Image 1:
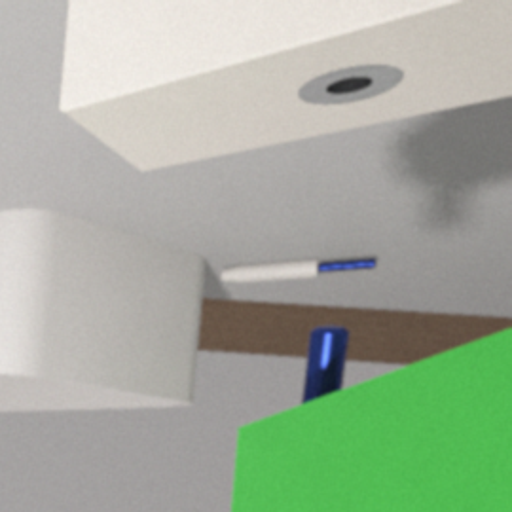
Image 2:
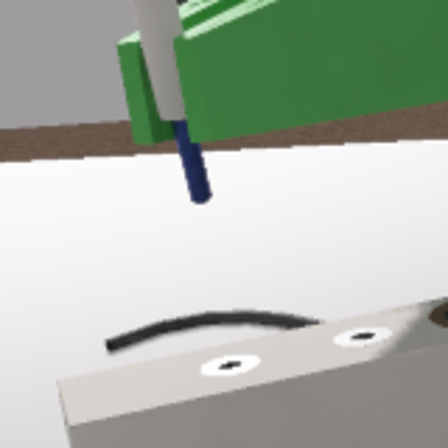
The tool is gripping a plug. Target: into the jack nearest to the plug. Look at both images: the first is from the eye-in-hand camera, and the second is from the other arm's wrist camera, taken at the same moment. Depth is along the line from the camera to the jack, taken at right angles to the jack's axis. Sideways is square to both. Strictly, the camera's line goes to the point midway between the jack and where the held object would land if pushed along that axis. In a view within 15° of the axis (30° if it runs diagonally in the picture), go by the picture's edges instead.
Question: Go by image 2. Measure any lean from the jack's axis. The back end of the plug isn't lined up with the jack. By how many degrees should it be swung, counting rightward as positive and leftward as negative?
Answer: +3.2°

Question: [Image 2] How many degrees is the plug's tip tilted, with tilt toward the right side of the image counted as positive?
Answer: 3.2°

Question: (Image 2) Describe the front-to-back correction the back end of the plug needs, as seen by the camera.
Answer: Leaning away from the camera

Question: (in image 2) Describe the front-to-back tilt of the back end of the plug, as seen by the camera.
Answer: Leaning toward the camera

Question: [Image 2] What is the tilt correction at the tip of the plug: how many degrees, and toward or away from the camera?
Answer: 18.1° toward the camera
